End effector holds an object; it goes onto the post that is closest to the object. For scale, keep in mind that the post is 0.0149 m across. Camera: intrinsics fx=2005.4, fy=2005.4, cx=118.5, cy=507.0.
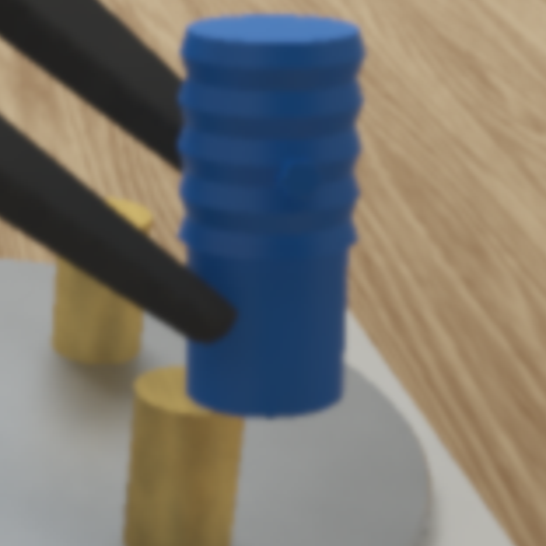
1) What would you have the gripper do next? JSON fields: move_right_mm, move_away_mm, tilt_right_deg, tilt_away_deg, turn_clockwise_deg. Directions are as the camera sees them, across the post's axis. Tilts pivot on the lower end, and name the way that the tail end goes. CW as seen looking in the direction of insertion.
{"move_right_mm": -9.2, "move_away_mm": 9.6, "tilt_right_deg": 5, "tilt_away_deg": -5, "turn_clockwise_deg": 0}

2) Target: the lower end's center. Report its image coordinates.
[263, 392]

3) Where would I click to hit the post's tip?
[191, 389]

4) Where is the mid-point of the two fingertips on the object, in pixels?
[282, 294]

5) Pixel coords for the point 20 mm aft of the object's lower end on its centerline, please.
[267, 236]

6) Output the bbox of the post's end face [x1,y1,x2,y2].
[135, 366, 247, 414]

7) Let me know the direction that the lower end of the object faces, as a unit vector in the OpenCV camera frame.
[0.00, 0.92, 0.38]

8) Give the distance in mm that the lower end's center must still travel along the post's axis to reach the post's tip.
4.9 mm

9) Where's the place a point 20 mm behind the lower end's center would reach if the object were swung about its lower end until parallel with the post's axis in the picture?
[281, 242]

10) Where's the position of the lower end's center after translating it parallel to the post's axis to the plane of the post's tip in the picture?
[259, 428]
